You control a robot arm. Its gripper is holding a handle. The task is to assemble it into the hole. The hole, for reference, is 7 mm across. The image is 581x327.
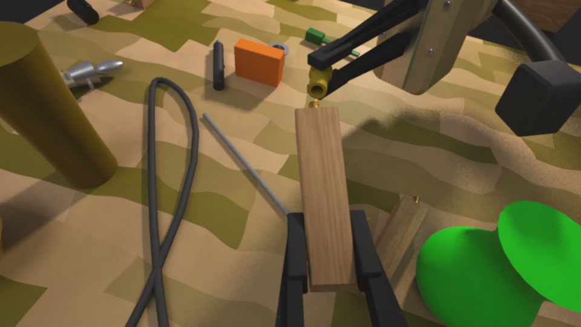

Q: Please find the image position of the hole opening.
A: [317, 90]
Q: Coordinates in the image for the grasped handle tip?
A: [313, 103]
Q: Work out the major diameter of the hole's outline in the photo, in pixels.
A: 12
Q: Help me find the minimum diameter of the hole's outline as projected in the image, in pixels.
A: 10
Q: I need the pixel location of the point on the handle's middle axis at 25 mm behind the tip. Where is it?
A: [317, 140]
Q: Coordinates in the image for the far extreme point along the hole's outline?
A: [315, 95]
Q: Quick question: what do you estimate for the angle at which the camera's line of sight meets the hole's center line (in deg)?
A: 35
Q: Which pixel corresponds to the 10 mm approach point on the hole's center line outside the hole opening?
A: [314, 101]
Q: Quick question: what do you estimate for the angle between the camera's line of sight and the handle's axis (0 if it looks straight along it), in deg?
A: 45
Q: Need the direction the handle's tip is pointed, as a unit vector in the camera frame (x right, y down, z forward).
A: [-0.03, -0.84, 0.55]
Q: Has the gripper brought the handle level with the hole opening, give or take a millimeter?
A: no
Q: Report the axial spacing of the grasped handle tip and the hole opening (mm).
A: 15
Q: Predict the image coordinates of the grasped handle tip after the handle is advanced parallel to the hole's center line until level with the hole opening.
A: [317, 87]
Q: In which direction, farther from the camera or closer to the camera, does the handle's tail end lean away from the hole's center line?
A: farther
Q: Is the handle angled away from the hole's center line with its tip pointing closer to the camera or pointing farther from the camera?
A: closer
